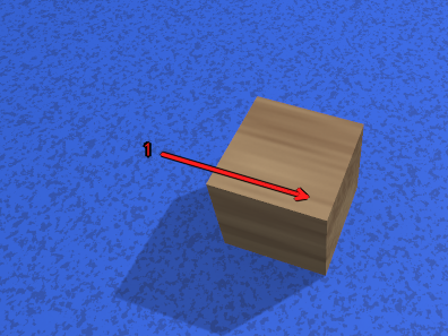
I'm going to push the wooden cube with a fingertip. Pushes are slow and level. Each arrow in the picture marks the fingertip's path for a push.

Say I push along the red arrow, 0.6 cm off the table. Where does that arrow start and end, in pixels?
From (162, 154) to (306, 196)

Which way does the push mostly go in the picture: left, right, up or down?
right

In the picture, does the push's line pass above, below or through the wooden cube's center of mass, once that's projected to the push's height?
Above it

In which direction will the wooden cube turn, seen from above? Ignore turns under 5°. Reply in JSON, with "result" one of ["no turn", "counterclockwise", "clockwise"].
{"result": "clockwise"}
